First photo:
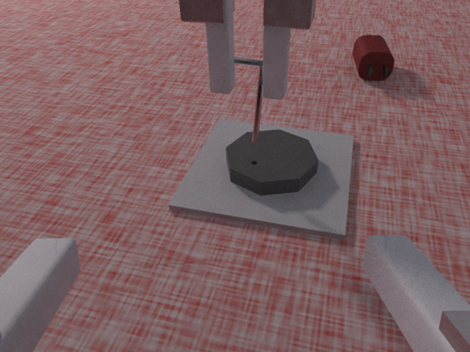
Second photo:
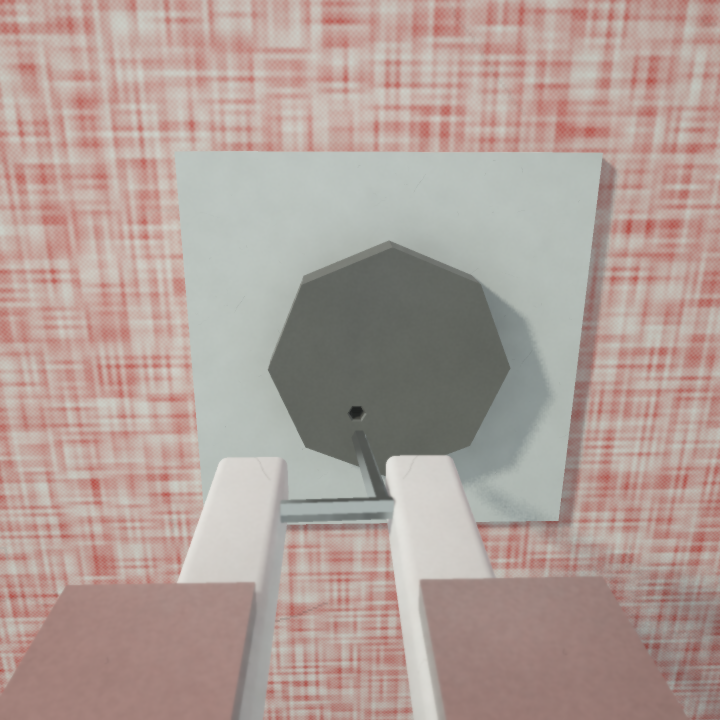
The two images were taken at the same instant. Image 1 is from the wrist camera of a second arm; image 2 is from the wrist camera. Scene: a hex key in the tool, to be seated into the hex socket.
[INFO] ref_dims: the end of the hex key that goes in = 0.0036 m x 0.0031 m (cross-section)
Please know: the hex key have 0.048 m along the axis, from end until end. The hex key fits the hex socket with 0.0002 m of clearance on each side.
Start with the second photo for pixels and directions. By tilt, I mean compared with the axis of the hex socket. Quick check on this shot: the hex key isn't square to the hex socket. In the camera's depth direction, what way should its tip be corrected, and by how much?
Toward the camera, 11°
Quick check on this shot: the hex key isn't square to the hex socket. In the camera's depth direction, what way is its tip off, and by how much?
Away from the camera, 11°
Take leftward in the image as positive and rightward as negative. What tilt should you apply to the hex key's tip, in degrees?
-3°
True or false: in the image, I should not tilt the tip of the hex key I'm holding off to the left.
True
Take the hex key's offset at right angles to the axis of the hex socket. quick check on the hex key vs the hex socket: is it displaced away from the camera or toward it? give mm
toward the camera, 1 mm
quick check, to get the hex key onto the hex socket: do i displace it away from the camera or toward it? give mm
away from the camera, 1 mm
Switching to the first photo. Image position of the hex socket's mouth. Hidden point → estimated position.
(254, 162)
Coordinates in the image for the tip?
(254, 141)
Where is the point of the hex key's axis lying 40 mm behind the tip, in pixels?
(261, 75)
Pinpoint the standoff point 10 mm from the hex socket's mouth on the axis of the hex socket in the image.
(254, 149)
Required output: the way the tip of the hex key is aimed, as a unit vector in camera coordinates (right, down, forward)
[-0.07, 0.88, 0.46]
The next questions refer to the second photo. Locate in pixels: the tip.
(359, 436)
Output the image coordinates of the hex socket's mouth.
(356, 413)
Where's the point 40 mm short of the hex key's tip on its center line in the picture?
(377, 494)
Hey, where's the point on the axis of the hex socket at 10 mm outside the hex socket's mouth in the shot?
(358, 430)
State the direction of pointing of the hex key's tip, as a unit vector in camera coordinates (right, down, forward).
[-0.07, -0.13, 0.99]
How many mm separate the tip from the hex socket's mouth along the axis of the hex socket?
15 mm
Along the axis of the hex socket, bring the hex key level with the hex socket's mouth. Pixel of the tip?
(357, 411)
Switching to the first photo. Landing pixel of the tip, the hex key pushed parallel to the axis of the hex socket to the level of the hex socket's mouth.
(254, 161)
